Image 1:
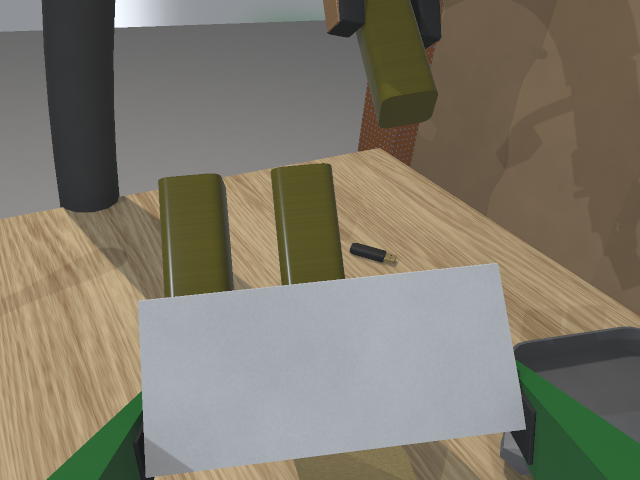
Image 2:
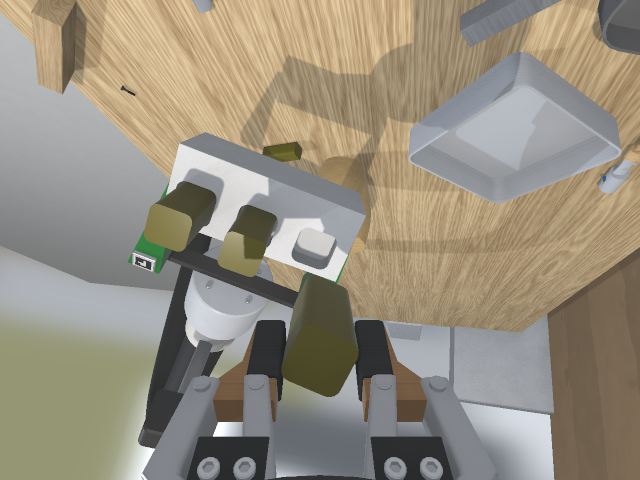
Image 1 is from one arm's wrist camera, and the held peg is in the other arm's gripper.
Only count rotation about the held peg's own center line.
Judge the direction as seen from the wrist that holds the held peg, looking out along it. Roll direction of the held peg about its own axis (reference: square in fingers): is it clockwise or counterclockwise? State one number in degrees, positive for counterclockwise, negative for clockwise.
-25.1
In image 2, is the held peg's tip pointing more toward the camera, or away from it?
Away
